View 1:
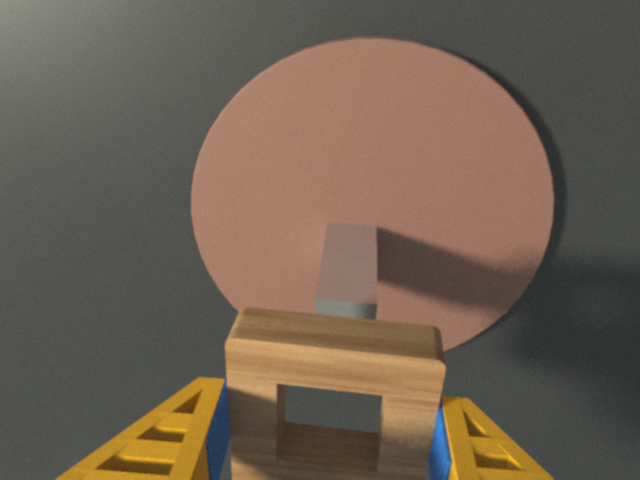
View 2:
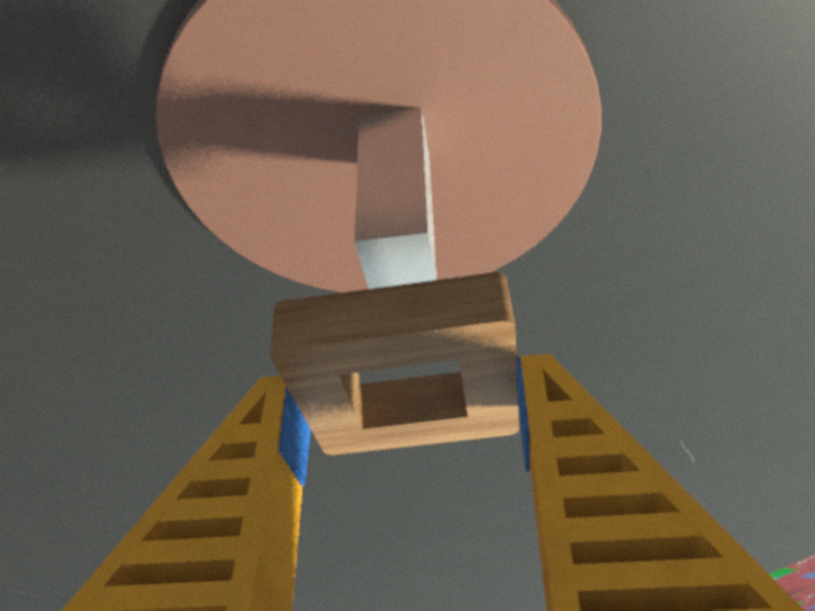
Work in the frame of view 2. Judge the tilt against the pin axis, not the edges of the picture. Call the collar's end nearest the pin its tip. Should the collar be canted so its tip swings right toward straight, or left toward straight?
Right
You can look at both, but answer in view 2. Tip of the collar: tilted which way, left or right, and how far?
2° to the left
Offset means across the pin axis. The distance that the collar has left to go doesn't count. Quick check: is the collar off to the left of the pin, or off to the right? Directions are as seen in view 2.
It's off to the right.
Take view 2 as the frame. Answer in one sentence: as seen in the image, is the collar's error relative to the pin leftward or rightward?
Its error is rightward.
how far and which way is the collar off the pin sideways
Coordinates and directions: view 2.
1 mm right
